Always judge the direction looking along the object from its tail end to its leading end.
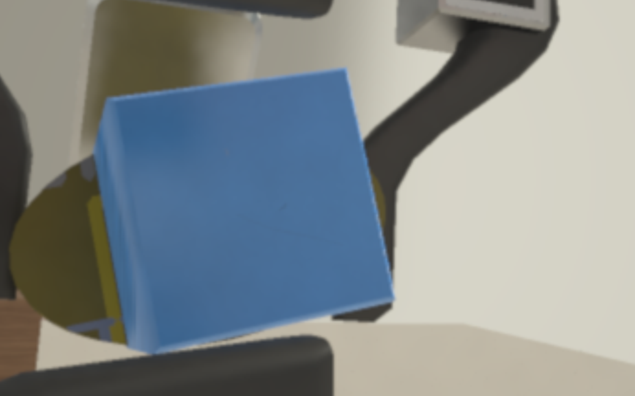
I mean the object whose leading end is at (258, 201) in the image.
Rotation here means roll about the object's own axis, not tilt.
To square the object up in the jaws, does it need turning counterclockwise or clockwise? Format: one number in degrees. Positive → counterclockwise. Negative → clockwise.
+15
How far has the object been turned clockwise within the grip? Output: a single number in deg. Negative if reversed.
+15
